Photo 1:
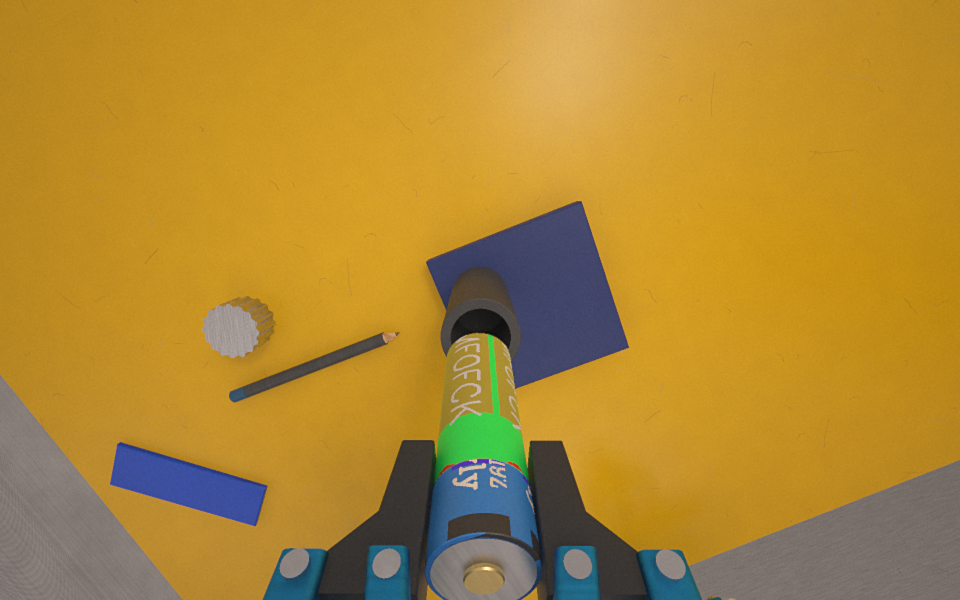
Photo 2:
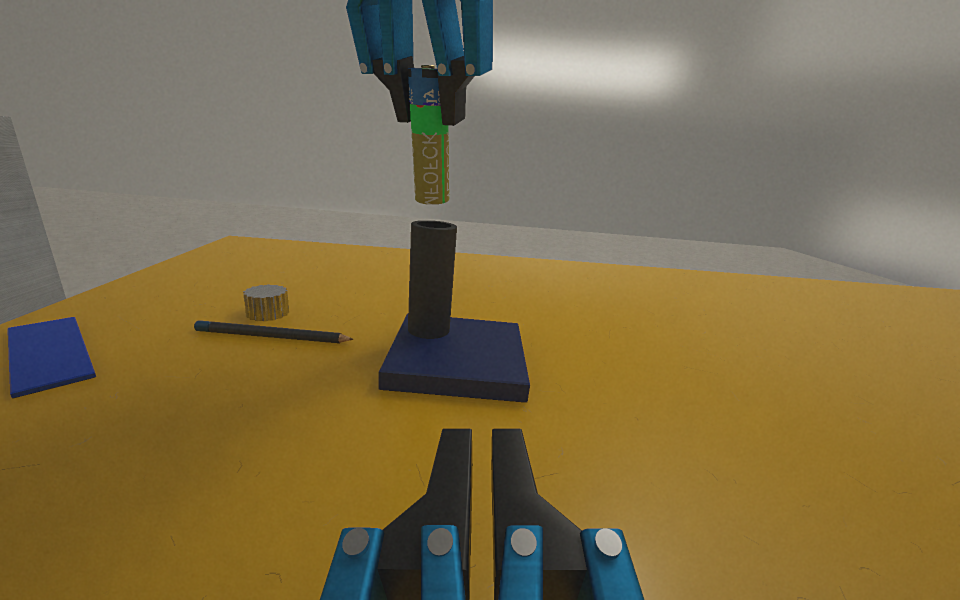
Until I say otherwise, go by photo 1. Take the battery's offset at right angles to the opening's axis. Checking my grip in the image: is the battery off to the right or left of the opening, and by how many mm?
Left, 0.9 mm

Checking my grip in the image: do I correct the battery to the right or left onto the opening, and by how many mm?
Right, 0.9 mm

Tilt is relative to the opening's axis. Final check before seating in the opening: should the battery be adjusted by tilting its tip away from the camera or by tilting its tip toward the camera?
It should be adjusted by tilting its tip 11° away from the camera.

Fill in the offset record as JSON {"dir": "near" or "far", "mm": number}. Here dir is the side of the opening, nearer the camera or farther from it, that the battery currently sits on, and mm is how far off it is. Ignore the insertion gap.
{"dir": "far", "mm": 2.7}

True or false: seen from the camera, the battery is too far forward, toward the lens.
False
